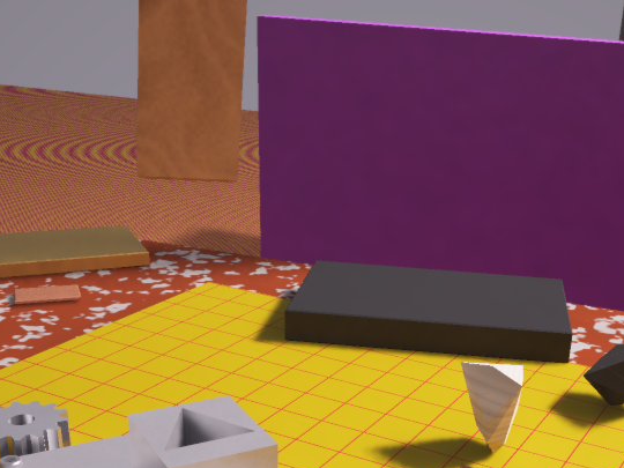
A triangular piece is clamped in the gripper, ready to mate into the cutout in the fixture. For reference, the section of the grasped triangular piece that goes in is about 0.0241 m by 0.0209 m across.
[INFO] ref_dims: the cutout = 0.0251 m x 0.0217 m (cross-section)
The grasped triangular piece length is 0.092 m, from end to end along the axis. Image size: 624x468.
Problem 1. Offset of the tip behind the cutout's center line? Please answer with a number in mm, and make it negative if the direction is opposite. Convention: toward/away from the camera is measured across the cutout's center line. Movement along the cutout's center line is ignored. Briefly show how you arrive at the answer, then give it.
Tip at (181, 175), cutout at (201, 429)
Gap along the axis ≈ 64.6 mm
Pushed straight in, it lands at (193, 412)
Its miss has a component of 17.2 px away from the viewer
Scale that way ≈ 1.64 px/mm
Offset = 17.2 / 1.64 = 10.5 mm
Answer: 10.5

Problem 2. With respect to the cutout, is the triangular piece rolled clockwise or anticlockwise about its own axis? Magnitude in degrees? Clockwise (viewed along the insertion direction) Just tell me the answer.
7° clockwise

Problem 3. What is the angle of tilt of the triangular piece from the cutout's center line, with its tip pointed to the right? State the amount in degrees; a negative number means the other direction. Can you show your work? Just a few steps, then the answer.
Tip at (181, 175)
30 mm back along its center line: (185, 44)
If it were straight, that would be at (174, 43)
The difference has a component of 10.8 px to the right
At about 4.44 px/mm, that's 10.8 / 4.44 = 2.4 mm
Its back end leans asin(2.4 / 30) = 5° that way, so its tip points to the left
Answer: -5
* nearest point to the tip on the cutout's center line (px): (189, 184)
